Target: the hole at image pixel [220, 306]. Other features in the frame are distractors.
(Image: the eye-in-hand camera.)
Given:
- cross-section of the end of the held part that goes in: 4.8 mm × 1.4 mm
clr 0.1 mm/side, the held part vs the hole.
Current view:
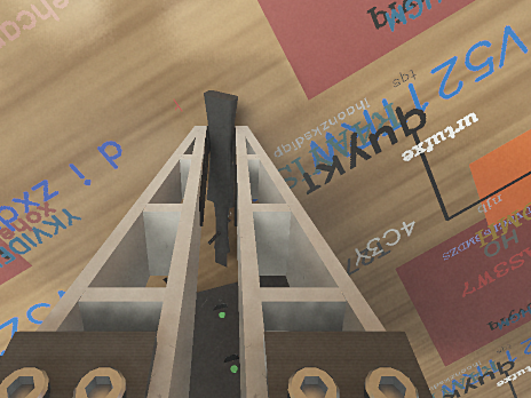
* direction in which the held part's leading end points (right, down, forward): [0.00, 0.90, 0.44]
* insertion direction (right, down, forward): [0.14, 0.88, 0.46]
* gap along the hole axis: 10.6 mm
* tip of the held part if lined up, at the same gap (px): (215, 283)
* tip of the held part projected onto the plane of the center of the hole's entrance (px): (226, 285)

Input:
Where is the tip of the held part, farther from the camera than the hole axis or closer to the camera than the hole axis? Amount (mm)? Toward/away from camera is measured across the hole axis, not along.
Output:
7.9 mm farther

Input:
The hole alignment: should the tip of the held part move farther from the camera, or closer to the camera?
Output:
closer

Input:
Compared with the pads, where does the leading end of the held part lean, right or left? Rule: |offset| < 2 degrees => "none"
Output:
none

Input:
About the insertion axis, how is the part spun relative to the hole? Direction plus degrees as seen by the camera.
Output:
CW 43°

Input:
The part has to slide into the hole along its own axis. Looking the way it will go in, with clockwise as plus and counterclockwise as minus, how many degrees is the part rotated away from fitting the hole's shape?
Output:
+43°

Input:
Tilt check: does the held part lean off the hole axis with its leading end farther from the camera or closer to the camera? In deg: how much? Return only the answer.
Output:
0 degrees

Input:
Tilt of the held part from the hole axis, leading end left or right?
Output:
left

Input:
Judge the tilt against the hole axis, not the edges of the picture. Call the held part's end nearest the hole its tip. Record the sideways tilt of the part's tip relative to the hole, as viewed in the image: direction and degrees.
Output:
Left, 8°
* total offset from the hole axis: 8.7 mm
